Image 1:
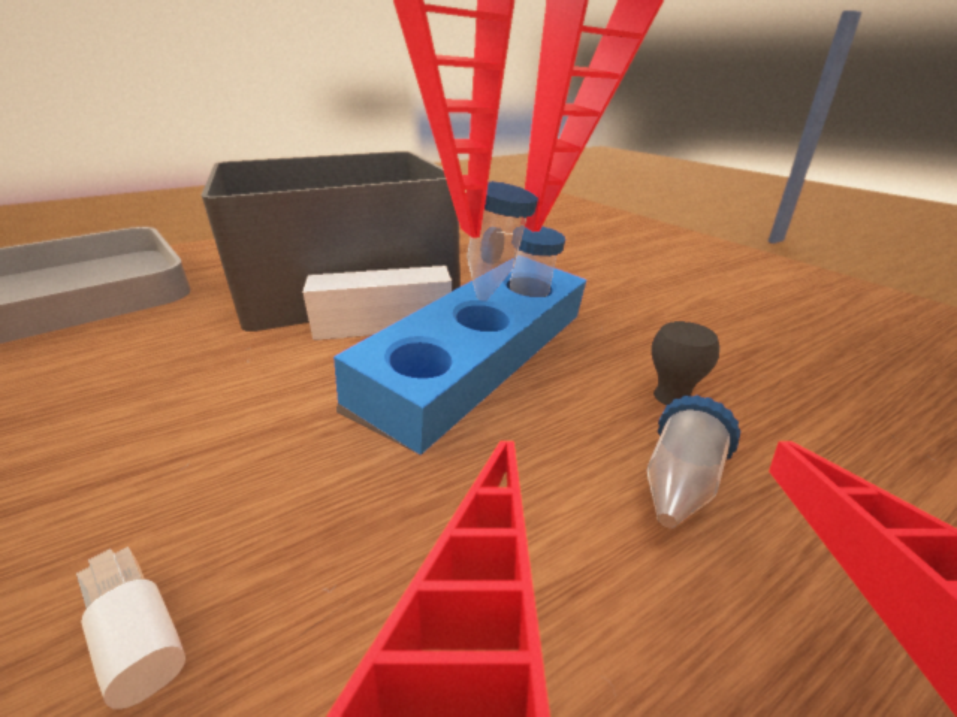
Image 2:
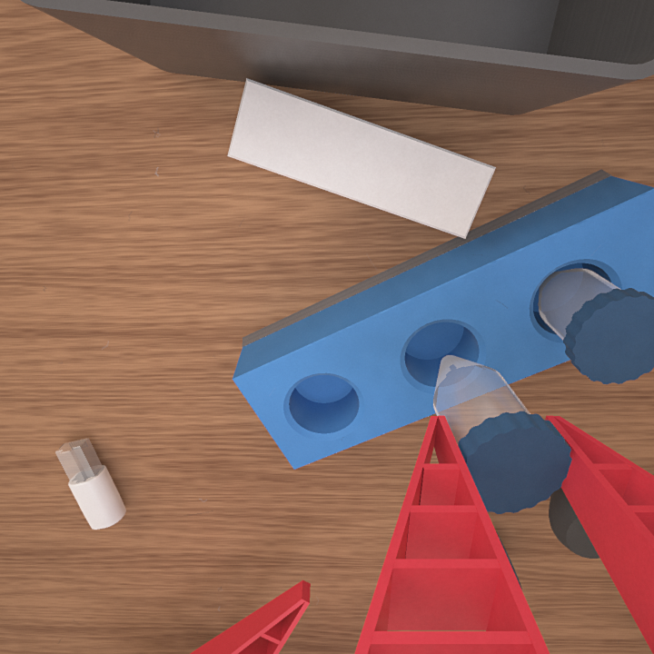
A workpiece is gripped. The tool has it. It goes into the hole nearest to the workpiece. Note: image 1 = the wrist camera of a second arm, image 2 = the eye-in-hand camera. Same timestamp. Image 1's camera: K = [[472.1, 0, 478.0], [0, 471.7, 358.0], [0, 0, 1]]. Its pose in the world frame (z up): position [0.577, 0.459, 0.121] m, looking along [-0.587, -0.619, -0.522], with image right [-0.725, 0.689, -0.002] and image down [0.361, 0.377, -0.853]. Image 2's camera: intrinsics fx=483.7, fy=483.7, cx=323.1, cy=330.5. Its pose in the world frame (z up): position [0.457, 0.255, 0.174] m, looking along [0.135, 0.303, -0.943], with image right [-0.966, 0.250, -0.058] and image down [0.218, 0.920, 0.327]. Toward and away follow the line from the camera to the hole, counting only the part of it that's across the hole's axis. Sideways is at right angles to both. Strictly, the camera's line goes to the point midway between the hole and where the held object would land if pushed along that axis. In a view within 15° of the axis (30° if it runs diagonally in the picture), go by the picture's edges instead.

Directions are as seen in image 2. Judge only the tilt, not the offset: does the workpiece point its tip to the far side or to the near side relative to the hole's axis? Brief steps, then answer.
Tip at [448, 362]
30 mm back along its center line: [485, 422]
If it were straight, that would be at [476, 419]
The difference has a component of 6.5 px to the far side
At about 3.13 px/mm, that's 6.5 / 3.13 = 2.1 mm
Its rear end leans asin(2.1 / 30) = 4° that way, so its tip points to the near side
Answer: Near side
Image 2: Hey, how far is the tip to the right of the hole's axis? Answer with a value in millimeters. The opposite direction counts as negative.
1.2
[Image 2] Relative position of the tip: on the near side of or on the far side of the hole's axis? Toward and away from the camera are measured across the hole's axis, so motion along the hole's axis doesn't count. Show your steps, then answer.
Image 2: tip at [448, 362], hole at [443, 358]
Image 1: tip at [482, 298], hole at [483, 315]
Let g be the gap along the axis, d the offset away from image 2's camera, and s the offset to the right in image 2
s ≈ 1.2 mm
In image 2 it looks 1.8 mm out along the axis: 0.53 g + 0.85 d - 0.01 s = 1.8
In image 1 it looks 7.4 mm out along the axis: 0.86 g - 0.25 d + 0.44 s = 7.4
Solving: g = 7.3 mm, d = -2.4 mm
Answer: Near side
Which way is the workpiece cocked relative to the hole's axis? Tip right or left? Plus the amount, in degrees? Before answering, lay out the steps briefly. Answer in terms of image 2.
Tip at [448, 362]
30 mm back along its center line: [485, 422]
If it were straight, that would be at [476, 419]
The difference has a component of 7.1 px right
At about 4.01 px/mm, that's 7.1 / 4.01 = 1.8 mm
Its rear end leans asin(1.8 / 30) = 3° that way, so its tip points left
Answer: Left, 3°
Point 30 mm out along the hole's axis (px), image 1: [491, 253]
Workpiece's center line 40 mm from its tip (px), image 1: [501, 211]
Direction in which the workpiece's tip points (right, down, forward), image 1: [-0.19, 0.80, 0.56]
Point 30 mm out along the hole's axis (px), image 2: [467, 411]
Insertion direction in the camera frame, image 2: [0.00, -0.43, 0.90]
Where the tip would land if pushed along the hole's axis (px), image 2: [443, 351]
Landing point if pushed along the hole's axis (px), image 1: [480, 312]
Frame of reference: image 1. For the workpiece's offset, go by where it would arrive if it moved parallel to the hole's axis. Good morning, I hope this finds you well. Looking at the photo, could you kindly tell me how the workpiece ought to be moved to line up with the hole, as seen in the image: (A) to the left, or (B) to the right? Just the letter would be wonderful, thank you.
B
